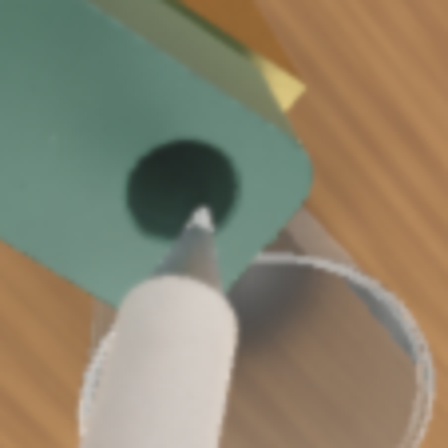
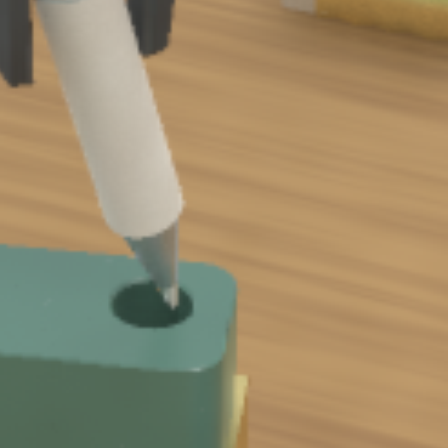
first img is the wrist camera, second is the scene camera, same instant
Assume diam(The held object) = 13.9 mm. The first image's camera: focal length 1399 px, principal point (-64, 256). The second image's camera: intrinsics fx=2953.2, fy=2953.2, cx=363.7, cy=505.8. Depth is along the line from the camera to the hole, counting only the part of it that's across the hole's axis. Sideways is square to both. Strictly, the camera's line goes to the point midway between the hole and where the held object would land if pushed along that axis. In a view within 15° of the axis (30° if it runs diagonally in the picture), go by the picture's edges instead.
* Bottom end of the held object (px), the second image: (173, 304)
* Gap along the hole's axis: 0 mm
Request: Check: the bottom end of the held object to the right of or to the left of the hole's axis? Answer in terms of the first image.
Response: Right
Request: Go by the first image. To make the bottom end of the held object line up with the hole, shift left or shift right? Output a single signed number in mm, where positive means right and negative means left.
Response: -2
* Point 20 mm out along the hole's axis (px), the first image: (207, 268)
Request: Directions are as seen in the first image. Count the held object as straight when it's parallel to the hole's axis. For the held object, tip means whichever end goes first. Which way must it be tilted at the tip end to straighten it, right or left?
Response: left
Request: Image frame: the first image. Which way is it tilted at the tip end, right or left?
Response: right
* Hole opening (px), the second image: (152, 302)
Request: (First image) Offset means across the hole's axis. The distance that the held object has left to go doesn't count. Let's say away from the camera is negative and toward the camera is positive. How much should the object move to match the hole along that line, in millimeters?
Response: +4 mm
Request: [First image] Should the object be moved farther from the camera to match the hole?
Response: No
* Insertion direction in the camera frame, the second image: [-0.05, 0.76, 0.65]
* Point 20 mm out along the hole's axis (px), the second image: (152, 210)
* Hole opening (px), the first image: (182, 193)
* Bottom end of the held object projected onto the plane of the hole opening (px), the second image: (173, 306)
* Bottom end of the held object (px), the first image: (203, 212)
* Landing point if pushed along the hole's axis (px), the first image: (202, 211)
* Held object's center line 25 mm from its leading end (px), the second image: (144, 209)
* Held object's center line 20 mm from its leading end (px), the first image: (182, 299)
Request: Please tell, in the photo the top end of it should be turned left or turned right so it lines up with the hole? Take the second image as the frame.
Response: right
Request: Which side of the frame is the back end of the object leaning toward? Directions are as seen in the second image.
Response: Left
